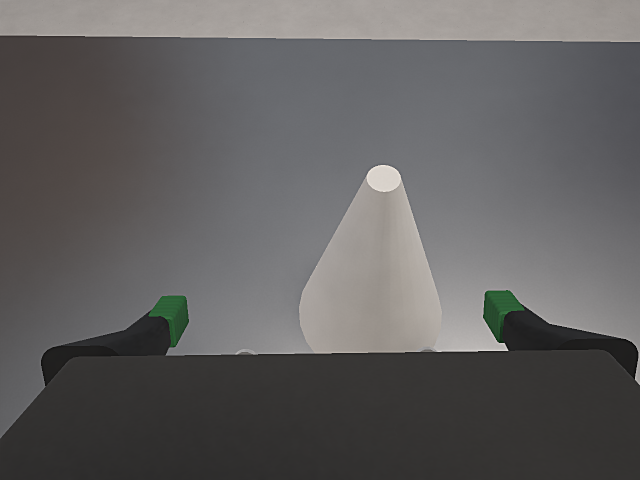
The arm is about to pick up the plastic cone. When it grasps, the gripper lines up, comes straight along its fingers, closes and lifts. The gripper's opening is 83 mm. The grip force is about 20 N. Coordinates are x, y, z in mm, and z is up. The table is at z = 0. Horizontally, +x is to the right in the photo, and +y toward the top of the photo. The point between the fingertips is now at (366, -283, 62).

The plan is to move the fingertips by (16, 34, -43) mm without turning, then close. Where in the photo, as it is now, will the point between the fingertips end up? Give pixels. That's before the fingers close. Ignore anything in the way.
(376, 274)

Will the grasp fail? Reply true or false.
false

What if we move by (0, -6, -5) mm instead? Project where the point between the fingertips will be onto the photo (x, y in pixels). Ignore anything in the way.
(335, 332)
